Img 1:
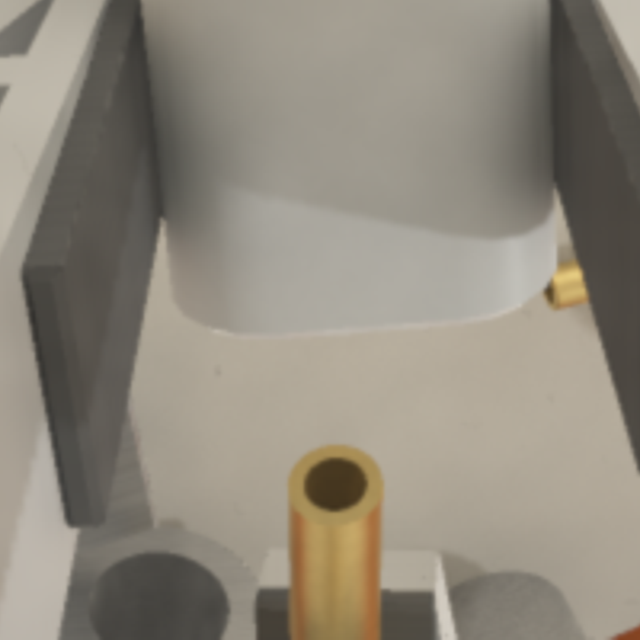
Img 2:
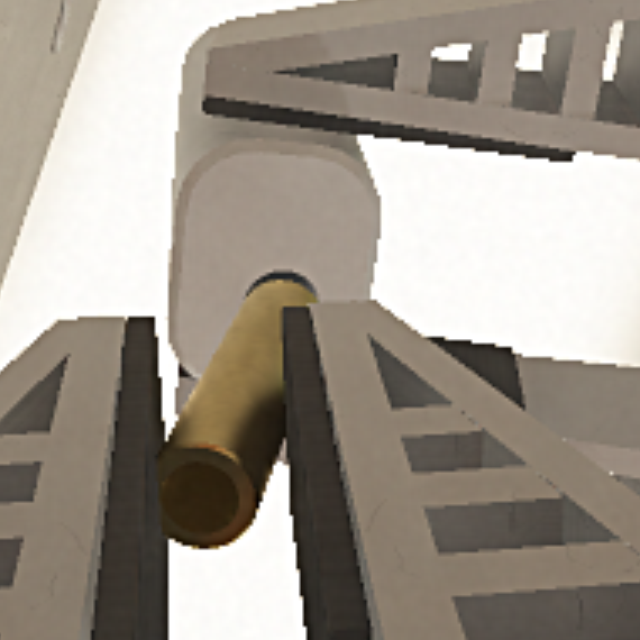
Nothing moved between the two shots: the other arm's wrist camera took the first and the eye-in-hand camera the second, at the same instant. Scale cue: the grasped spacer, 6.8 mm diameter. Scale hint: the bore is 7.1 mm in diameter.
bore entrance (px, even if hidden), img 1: x=409, y=265
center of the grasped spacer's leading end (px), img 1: x=335, y=484
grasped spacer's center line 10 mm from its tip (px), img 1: x=335, y=579
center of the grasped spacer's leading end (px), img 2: x=282, y=321
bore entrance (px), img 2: x=281, y=306
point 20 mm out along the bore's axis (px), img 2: x=296, y=404
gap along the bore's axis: 17.6 mm
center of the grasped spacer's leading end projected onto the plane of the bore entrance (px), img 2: x=270, y=243
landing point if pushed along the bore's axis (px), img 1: x=319, y=259
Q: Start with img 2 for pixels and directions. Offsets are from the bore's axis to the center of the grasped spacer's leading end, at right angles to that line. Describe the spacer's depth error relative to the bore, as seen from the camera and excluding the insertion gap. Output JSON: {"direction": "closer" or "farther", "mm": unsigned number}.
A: {"direction": "closer", "mm": 6.3}
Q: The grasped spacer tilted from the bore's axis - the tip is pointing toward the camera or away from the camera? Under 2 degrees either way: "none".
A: away
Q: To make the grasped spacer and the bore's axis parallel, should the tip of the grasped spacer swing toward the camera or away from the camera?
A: toward
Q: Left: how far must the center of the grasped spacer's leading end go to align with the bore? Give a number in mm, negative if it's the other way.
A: -0.2
